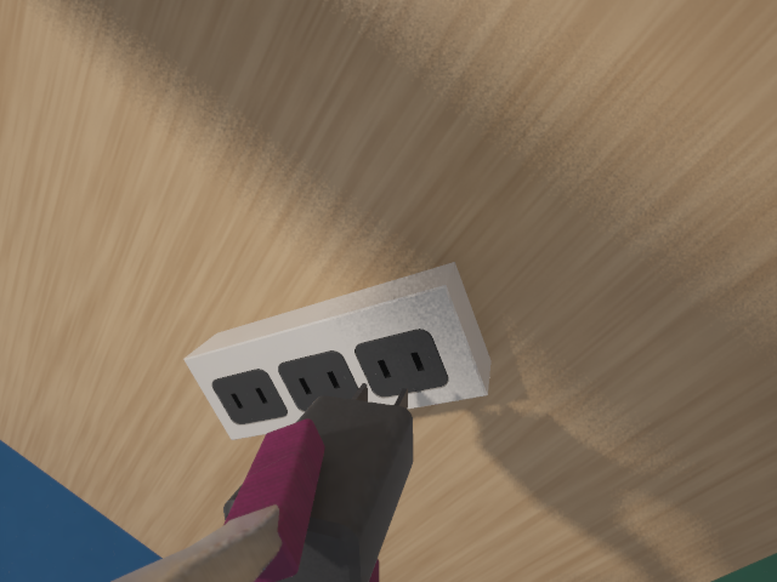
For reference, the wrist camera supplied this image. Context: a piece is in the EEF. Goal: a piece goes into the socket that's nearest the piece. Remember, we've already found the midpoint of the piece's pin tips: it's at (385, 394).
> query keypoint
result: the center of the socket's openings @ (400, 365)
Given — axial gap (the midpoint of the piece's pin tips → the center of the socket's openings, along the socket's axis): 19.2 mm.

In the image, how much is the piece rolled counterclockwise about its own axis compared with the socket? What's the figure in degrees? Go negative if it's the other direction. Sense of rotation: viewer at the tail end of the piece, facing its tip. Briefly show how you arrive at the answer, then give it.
Across its tip, its midline runs from (363, 391) to (408, 397)
Matched to the socket, that would run from (365, 398) to (406, 390)
So it's rolled about 19° clockwise
=> -19
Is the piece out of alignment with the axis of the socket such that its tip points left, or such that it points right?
Right
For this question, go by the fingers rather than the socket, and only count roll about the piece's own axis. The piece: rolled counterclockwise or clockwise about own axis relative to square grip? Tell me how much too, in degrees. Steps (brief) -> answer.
Across its tip, its midline runs from (363, 391) to (408, 397)
Square in the fingers, that would run from (365, 398) to (406, 390)
So it's rolled about 19° clockwise
=> 19° clockwise
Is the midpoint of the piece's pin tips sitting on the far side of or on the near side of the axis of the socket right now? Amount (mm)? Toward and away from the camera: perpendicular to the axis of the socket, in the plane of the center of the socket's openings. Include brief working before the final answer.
Tip at (385, 394), socket at (400, 365)
Gap along the axis ≈ 19.2 mm
Pushed straight in, it lands at (400, 361)
Its miss has a component of 3.3 px to the near side
Scale that way ≈ 2.4 px/mm
Offset = 3.3 / 2.4 = 1.4 mm
=> 1.4 mm to the near side
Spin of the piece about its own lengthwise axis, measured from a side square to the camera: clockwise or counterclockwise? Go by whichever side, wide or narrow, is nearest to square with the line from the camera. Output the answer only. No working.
Counterclockwise
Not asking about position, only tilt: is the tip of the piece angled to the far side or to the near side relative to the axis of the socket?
Far side
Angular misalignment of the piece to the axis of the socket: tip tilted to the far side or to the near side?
Far side
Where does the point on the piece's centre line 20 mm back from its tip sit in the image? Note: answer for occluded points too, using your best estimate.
(362, 432)
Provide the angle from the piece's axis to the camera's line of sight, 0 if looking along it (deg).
35
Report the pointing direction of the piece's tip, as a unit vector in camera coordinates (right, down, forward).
[0.29, -0.28, 0.92]
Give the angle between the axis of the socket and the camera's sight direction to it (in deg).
35
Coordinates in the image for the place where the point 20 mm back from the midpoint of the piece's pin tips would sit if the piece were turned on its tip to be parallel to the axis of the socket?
(365, 439)
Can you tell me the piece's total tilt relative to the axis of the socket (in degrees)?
6
